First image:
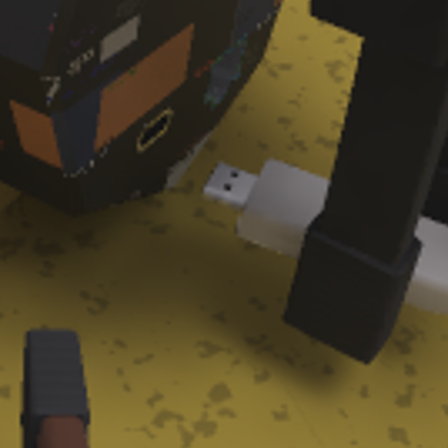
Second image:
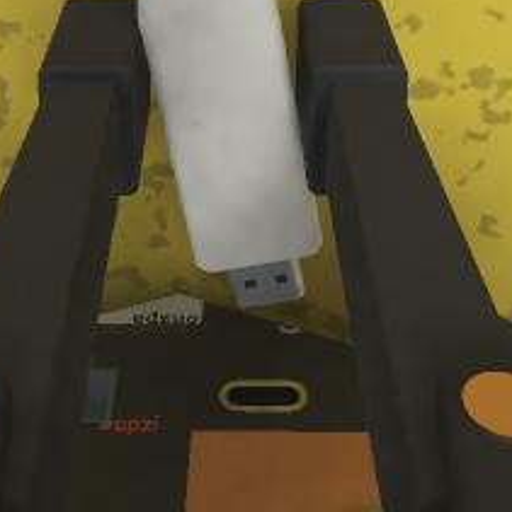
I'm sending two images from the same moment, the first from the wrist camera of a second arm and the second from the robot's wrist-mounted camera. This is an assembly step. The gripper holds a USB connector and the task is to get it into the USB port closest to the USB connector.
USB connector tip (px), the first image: (209, 179)
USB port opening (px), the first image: (154, 129)
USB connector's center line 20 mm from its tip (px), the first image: (330, 226)
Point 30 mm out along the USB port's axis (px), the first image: (326, 207)
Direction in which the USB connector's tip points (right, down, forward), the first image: [-0.87, -0.35, 0.34]
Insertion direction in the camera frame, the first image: [-0.78, -0.39, 0.49]
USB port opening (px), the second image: (263, 396)
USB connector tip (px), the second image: (270, 298)
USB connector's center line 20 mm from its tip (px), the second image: (238, 149)
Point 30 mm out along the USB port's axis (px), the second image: (259, 179)
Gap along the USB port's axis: 11 mm
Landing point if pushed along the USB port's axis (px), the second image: (271, 373)
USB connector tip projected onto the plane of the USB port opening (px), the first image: (148, 151)
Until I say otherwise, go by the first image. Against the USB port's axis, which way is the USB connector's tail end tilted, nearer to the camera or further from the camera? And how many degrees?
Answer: 9° further
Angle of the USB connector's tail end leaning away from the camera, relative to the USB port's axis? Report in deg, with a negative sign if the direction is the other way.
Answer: 9
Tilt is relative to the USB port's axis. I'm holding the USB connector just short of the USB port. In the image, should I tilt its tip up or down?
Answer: Up
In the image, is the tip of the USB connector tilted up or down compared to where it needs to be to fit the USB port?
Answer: down
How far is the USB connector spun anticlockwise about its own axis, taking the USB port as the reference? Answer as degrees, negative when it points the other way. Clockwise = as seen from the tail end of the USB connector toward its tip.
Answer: 2
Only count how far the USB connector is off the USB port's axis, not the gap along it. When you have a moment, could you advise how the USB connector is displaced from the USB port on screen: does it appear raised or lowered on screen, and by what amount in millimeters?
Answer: Lowered, 3 mm
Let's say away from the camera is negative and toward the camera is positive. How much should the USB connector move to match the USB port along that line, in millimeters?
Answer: +1 mm
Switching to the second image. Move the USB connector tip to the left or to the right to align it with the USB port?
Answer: Left
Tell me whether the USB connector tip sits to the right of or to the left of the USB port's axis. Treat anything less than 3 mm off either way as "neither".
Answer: neither
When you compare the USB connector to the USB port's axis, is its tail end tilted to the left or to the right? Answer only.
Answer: Left
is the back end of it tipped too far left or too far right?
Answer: left
